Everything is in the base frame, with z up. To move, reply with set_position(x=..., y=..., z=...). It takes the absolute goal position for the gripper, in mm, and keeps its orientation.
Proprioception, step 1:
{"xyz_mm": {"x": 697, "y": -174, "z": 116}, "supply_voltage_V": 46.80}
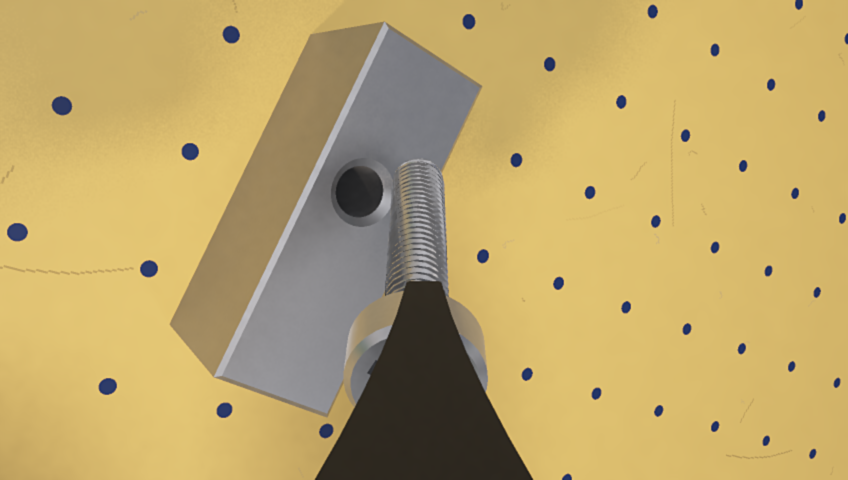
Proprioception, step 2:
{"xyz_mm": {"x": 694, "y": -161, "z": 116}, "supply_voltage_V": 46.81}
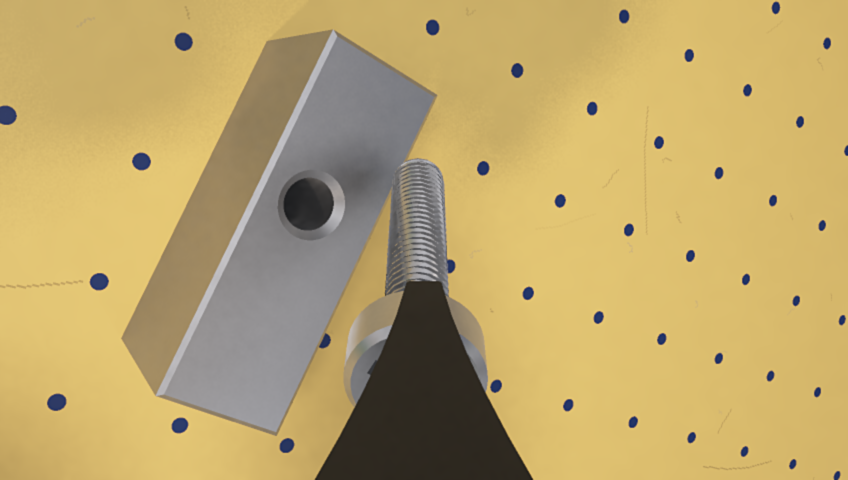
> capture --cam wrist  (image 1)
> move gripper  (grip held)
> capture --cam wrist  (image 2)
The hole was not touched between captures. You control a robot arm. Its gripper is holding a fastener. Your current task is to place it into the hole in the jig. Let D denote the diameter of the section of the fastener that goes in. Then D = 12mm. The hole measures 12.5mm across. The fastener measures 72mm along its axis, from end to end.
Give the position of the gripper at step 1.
{"x": 697, "y": -174, "z": 116}
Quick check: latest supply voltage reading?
46.81 V
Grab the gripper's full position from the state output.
{"x": 694, "y": -161, "z": 116}
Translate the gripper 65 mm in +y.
set_position(x=694, y=-96, z=116)
